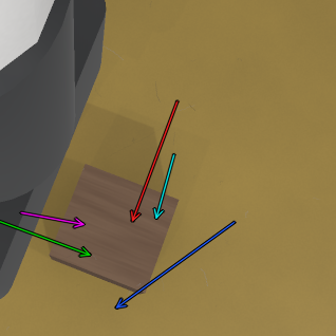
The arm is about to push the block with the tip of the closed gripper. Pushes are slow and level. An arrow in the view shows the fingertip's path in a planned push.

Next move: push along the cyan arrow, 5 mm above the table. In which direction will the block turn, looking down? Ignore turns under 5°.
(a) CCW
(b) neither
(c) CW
c

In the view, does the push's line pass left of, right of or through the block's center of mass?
Right of it

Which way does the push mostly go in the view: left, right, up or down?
down

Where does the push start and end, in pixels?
From (174, 154) to (156, 217)
